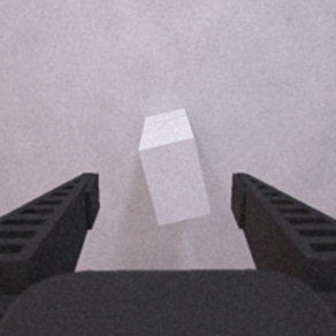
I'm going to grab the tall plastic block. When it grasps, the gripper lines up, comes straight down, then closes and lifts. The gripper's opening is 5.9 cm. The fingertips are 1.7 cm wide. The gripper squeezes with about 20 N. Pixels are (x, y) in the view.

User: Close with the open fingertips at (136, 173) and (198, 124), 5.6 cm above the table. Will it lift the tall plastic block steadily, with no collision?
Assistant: Yes.
